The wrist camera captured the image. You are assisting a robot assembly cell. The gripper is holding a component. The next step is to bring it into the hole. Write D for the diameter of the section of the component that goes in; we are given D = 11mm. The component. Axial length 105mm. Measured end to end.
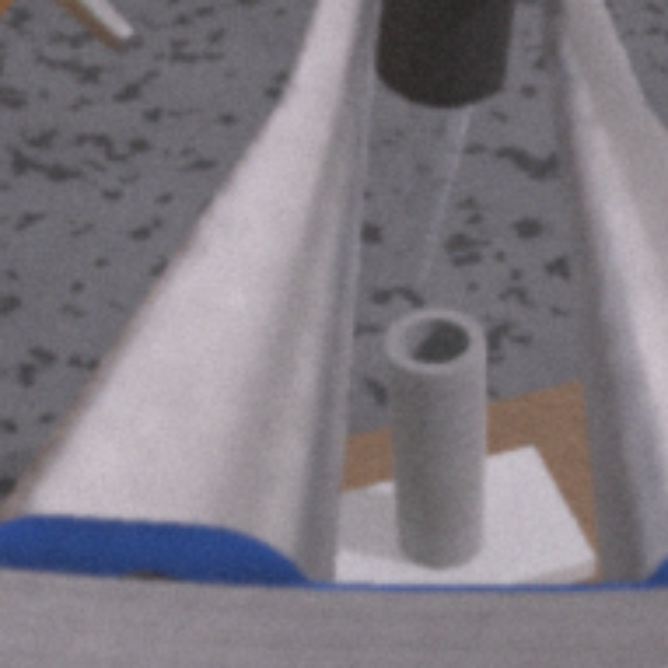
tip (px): (417, 279)
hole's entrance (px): (434, 340)
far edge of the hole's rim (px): (434, 318)
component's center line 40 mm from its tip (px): (440, 70)
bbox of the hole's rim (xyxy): [399, 318, 470, 364]
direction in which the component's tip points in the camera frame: [-0.08, 0.85, 0.52]
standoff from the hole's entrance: 12.8 mm
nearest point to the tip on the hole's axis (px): (433, 278)
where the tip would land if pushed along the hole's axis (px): (420, 341)
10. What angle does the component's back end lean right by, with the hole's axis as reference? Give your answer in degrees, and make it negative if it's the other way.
+6.1
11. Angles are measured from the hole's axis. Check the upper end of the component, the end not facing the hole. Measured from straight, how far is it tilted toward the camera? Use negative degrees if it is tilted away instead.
5.6°
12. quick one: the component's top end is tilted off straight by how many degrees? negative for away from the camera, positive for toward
+5.6°
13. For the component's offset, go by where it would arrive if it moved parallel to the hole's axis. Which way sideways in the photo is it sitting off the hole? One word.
left
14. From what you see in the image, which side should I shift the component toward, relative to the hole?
The right
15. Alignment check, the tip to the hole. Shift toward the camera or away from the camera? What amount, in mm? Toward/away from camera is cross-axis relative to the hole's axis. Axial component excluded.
away, 0.1 mm
